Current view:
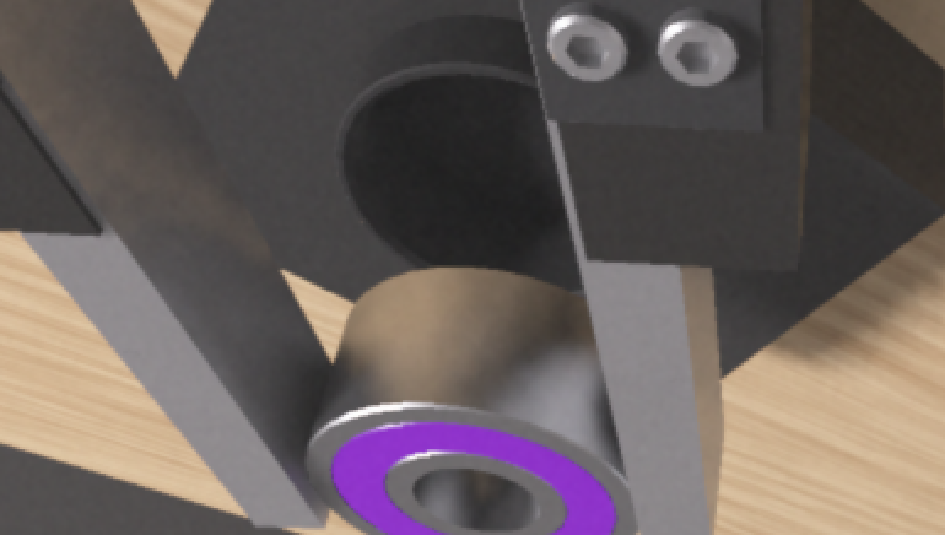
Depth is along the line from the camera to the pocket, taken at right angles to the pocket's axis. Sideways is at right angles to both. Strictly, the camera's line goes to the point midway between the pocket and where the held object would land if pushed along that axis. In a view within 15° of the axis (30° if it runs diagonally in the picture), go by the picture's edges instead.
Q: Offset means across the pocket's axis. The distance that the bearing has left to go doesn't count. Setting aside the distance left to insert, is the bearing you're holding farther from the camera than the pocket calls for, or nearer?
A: Farther
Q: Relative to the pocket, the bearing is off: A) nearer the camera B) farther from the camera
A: B
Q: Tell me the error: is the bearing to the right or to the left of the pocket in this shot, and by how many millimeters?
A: To the right, 6 millimeters
